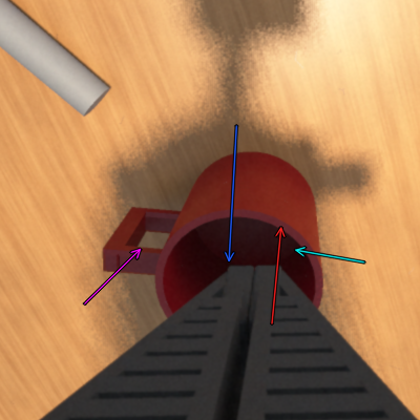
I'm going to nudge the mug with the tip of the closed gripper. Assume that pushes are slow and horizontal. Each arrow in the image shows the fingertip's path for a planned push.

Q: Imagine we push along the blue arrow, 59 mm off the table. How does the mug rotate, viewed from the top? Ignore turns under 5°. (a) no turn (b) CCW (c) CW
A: a
